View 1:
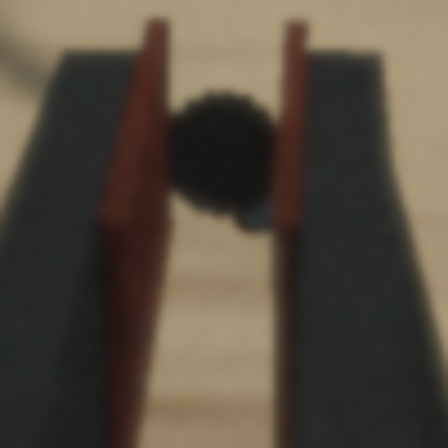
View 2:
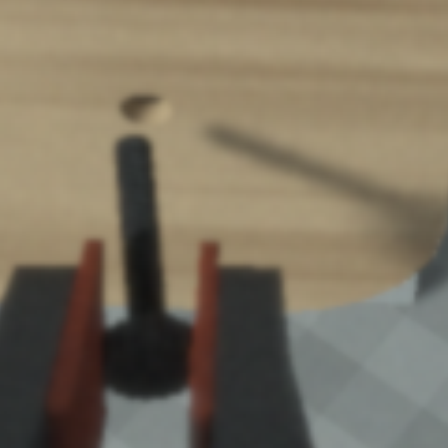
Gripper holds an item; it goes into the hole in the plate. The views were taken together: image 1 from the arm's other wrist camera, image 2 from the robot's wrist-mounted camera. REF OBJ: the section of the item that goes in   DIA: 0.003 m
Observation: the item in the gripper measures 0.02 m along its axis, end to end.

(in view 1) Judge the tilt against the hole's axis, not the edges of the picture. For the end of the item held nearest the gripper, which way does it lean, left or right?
left
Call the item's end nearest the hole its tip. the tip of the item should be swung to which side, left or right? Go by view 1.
left
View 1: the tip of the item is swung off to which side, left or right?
right
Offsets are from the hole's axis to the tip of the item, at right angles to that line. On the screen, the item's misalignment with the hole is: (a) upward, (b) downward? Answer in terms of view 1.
(b) downward
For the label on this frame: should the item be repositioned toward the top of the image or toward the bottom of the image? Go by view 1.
Top
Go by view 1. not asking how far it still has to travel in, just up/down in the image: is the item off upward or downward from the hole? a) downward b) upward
a
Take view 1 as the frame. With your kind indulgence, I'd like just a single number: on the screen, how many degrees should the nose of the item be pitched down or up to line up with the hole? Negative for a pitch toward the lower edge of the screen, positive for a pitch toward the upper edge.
-4.9°
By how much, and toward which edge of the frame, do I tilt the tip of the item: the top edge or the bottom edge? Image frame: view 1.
4.9° toward the bottom edge
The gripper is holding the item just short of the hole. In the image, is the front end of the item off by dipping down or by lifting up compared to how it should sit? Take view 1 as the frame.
up
